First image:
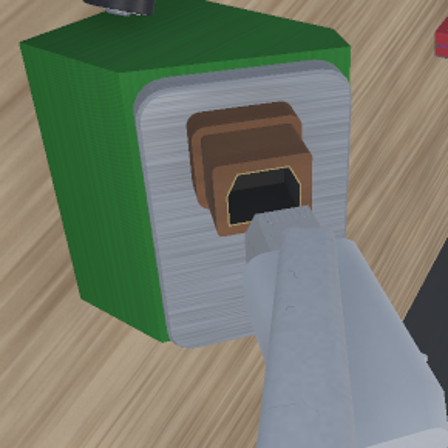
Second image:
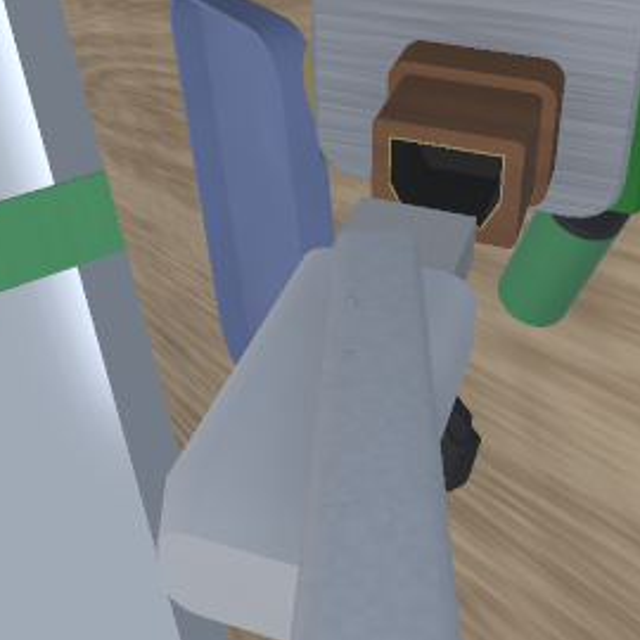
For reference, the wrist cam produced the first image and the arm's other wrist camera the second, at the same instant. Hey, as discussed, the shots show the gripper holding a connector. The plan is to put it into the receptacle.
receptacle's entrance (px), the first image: [264, 195]
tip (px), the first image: [281, 232]
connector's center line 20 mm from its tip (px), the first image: [312, 299]
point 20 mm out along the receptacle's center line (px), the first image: [290, 251]
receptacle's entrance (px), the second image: [444, 184]
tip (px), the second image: [417, 242]
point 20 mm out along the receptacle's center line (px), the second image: [403, 269]
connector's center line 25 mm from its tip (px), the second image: [354, 372]
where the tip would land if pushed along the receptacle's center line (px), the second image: [444, 184]
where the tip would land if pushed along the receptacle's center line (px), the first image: [264, 195]
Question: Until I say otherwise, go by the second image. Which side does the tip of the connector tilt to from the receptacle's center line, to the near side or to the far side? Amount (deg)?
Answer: 0 degrees
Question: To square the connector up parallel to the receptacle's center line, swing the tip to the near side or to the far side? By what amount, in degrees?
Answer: 0 degrees
